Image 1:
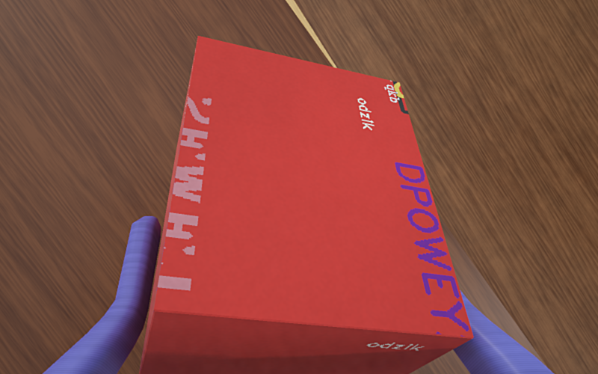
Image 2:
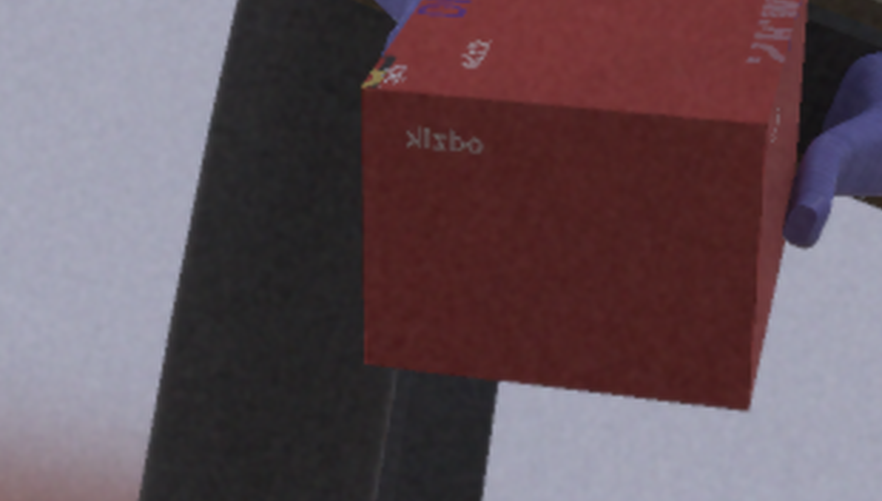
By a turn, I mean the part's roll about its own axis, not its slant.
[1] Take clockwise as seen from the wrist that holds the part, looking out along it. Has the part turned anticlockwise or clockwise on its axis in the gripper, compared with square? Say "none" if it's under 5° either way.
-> clockwise
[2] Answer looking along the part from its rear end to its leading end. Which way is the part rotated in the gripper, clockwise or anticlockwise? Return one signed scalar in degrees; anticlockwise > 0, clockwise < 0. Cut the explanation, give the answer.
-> -18
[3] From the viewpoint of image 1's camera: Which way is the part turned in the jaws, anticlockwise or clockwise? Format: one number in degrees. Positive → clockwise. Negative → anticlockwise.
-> 18
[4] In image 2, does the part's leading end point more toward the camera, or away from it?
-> toward
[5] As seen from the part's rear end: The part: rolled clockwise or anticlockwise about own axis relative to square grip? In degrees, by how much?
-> clockwise, 18°
